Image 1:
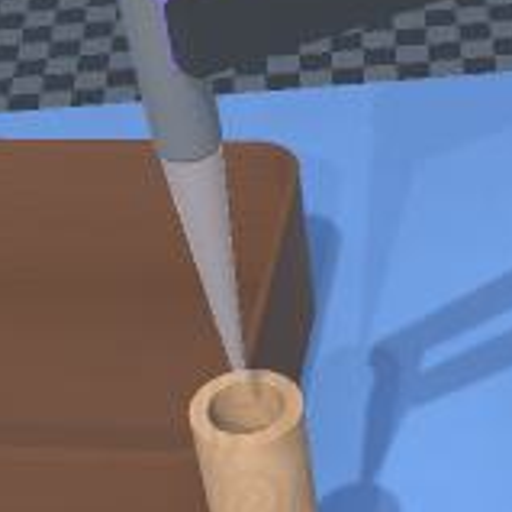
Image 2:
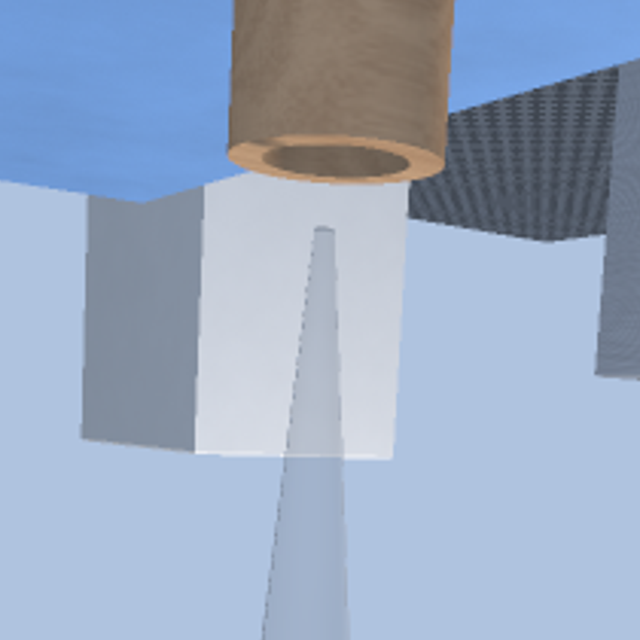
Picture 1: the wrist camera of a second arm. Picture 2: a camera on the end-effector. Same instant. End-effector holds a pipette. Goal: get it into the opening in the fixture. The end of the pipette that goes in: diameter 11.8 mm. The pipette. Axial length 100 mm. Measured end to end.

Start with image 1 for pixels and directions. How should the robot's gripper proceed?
It's lined up and straight, so slide it straight in.
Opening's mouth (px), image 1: (246, 407)
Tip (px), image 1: (240, 376)
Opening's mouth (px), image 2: (335, 162)
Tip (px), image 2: (324, 228)
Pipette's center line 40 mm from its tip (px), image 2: (309, 562)
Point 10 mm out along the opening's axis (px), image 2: (331, 248)
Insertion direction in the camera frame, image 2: [0.05, -0.99, -0.12]
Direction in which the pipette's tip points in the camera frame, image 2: [0.05, -0.99, -0.16]
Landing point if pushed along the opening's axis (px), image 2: (328, 160)
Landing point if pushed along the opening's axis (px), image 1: (245, 404)
